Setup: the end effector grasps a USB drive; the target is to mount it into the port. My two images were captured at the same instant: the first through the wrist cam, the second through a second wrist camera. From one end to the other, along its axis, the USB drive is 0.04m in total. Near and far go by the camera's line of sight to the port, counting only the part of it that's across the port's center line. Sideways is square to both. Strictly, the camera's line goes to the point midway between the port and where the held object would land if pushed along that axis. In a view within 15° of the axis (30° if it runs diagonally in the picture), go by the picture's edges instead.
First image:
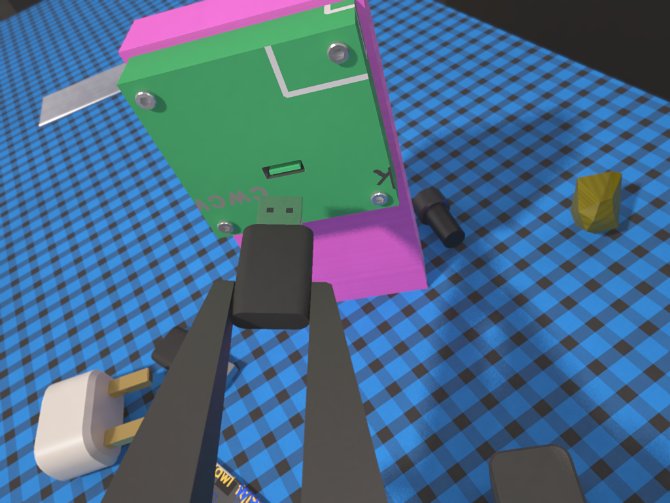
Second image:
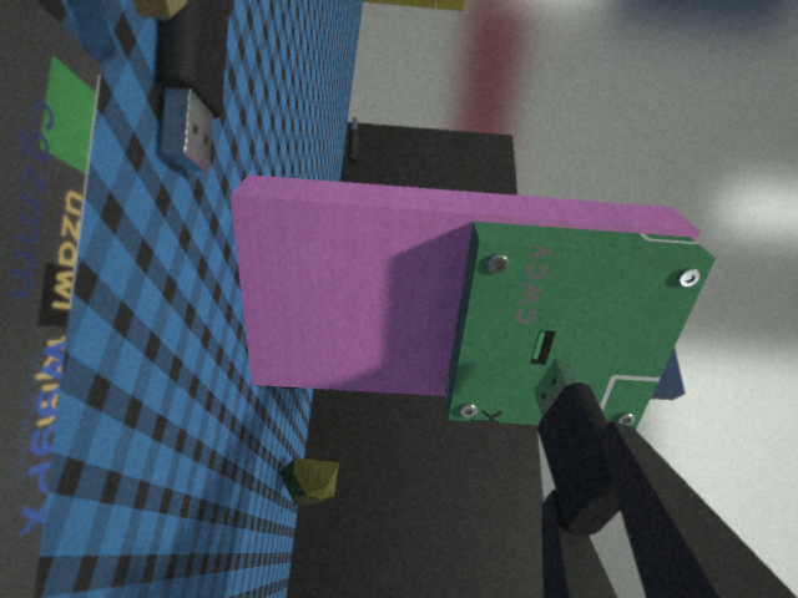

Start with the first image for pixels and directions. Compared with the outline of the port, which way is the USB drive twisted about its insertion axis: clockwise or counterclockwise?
It's twisted clockwise.
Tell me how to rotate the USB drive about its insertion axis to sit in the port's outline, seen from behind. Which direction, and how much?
Counterclockwise, 16 degrees
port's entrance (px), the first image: (283, 169)
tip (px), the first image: (281, 201)
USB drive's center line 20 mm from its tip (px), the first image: (276, 255)
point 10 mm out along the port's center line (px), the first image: (281, 193)
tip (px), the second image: (550, 376)
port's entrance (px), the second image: (542, 348)
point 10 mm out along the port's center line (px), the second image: (551, 370)
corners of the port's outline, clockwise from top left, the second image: (539, 330), (555, 331), (545, 365), (529, 364)
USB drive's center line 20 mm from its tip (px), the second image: (572, 433)
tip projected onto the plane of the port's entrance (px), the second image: (539, 348)
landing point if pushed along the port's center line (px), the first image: (284, 171)
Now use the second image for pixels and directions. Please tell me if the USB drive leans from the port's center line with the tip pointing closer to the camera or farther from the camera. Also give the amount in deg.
0°
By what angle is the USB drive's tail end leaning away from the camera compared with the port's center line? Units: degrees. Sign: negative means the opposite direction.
0
